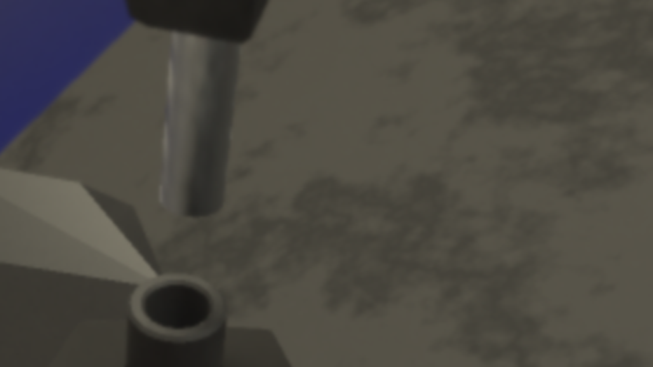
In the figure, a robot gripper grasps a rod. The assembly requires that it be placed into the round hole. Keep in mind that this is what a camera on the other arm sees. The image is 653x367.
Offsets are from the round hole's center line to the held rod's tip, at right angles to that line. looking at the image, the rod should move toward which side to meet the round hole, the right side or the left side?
the left side
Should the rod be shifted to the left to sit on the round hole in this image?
Yes
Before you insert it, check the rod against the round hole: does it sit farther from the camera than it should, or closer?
Farther
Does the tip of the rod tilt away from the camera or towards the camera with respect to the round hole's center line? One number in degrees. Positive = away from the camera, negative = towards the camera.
-5
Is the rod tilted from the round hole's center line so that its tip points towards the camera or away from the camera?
Towards
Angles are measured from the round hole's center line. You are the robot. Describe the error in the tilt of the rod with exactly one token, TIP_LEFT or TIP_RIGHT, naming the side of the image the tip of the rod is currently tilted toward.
TIP_LEFT
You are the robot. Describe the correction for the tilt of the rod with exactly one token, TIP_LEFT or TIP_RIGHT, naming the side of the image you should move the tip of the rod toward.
TIP_RIGHT
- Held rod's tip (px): [191, 199]
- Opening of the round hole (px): [177, 303]
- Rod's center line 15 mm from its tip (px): [205, 52]
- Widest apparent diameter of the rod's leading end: 64 px
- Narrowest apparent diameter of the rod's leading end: 33 px
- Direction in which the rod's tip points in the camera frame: [-0.09, 0.85, 0.52]
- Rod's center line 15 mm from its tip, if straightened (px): [199, 59]
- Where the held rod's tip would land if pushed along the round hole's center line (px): [186, 288]
